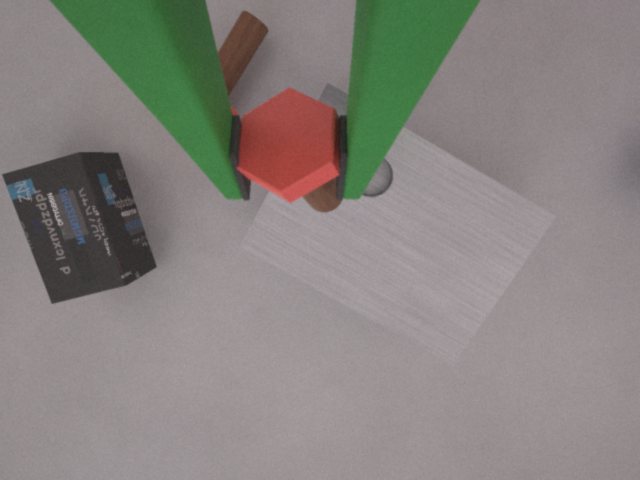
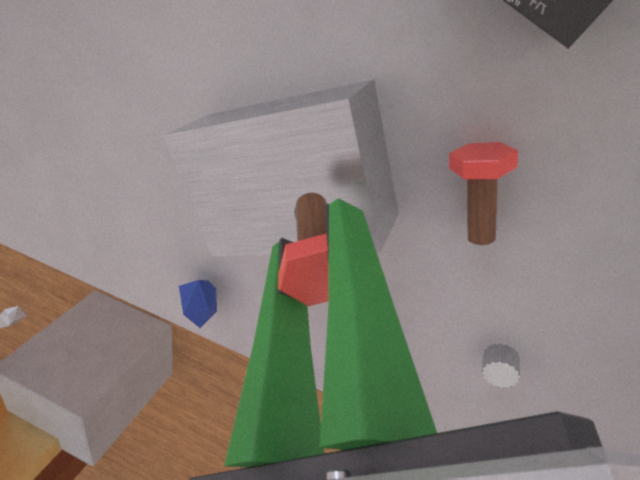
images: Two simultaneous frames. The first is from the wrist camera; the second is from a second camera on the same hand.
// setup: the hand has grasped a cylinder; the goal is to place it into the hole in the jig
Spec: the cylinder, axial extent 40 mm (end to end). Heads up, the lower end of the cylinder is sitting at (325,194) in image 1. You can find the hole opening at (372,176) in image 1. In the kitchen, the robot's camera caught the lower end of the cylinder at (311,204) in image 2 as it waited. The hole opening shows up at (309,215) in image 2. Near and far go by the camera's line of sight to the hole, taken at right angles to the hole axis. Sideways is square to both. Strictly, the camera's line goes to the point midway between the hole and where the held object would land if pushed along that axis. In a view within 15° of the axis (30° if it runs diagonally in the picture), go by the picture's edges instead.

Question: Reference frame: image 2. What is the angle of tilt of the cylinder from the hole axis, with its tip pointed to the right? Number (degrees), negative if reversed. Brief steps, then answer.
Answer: Tip at (311,204)
30 mm back along its center line: (315,258)
If it were straight, that would be at (276,244)
The difference has a component of 39.0 px to the right
At about 3.1 px/mm, that's 39.0 / 3.1 = 12.6 mm
Its tail end leans asin(12.6 / 30) = 25° that way, so its tip points to the left
So: -25

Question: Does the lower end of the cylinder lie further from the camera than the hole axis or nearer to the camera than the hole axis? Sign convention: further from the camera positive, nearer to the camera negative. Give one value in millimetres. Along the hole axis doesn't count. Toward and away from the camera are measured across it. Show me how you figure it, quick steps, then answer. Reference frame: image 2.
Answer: Tip at (311,204), hole at (309,215)
Gap along the axis ≈ 15.5 mm
Pushed straight in, it lands at (325,188)
Its miss has a component of 31.6 px nearer to the camera
Scale that way ≈ 1.99 px/mm
Offset = 31.6 / 1.99 = 15.9 mm
So: -15.9
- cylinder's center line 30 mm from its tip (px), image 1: (297,156)
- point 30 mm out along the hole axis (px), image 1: (380,181)
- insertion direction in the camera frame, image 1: [0.06, -0.19, 0.98]
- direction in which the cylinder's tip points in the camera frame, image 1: [0.25, 0.22, 0.94]
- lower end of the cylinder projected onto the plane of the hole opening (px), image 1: (327,190)
